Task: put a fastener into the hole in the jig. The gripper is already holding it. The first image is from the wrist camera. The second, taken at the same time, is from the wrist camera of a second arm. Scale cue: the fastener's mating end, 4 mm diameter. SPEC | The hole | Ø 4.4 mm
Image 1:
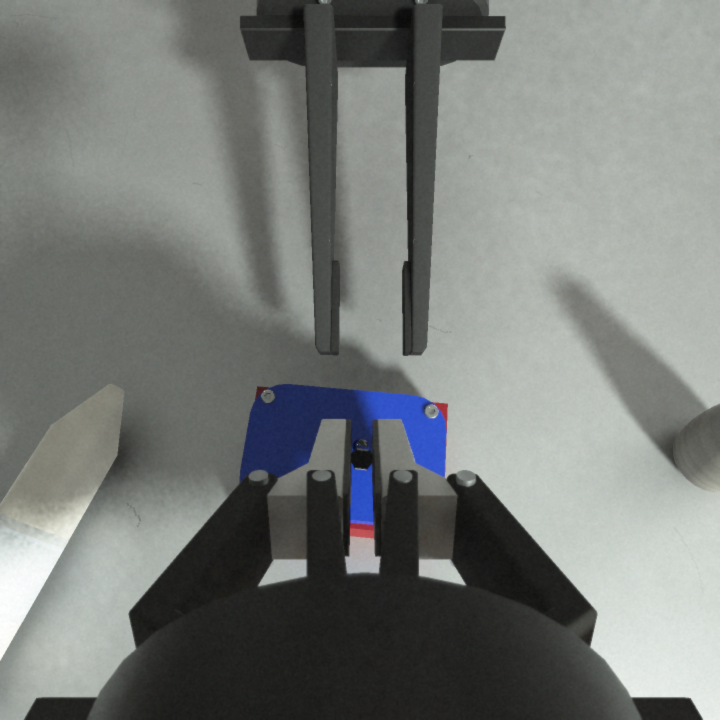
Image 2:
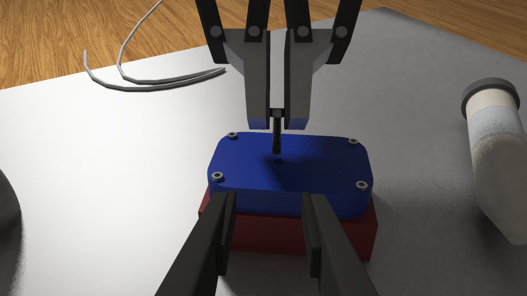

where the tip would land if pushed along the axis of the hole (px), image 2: x=276, y=161
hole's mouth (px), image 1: x=359, y=445
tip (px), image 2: x=276, y=154
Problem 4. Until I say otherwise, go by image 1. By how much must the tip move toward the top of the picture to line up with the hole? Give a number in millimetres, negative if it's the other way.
0.5
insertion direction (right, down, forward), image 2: [0.00, 0.84, 0.54]
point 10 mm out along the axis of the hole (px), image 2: x=279, y=141
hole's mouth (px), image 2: x=278, y=161
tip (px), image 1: x=362, y=445
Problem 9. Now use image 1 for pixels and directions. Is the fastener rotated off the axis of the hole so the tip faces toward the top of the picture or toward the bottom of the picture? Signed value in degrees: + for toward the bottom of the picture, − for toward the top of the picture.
-24.4
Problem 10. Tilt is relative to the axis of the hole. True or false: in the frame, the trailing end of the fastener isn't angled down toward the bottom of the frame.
False
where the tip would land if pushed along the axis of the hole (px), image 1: x=362, y=447
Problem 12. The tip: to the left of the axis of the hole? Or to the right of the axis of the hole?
right
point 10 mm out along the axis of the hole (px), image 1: x=359, y=439
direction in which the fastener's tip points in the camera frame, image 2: [-0.02, 0.99, 0.14]
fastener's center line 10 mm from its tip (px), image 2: x=277, y=130
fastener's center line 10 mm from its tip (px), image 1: x=361, y=452
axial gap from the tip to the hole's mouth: 3.5 mm
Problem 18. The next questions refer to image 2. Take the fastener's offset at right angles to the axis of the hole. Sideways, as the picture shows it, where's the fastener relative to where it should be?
Too far left
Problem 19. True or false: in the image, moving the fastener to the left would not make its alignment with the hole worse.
False
